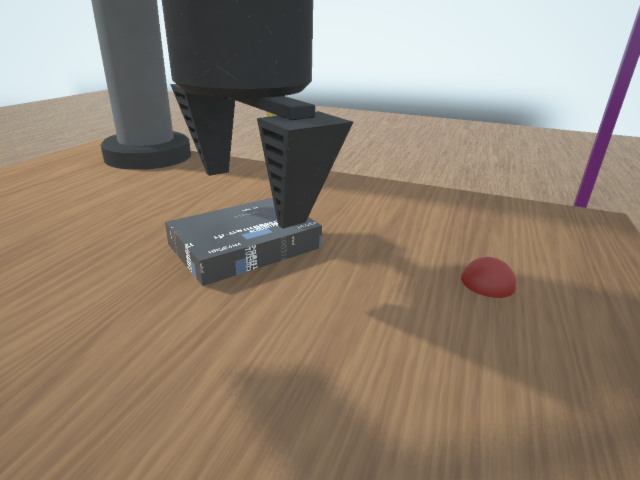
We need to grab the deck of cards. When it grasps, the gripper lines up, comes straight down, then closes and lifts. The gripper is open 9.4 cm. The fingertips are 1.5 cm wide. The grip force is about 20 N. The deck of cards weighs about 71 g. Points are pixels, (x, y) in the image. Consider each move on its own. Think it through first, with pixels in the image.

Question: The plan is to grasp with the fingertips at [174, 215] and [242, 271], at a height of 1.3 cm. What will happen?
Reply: Way in: clear.
The fingers overlap it by 0.4 cm from their tips.
Width at the pads: 6.1 cm
Once gripped, the pads press on it head-on.
Weight: about 71 g
Center of mass: [244, 235], 2.8 cm horizontally from the middle of where it's gripped
The pads can hold that.
Answer: It's held firmly, and lifts cleanly.

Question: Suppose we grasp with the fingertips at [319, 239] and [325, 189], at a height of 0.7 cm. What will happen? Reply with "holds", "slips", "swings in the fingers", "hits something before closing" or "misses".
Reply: Way in: a finger hits the deck of cards at [308, 228].
Answer: hits something before closing
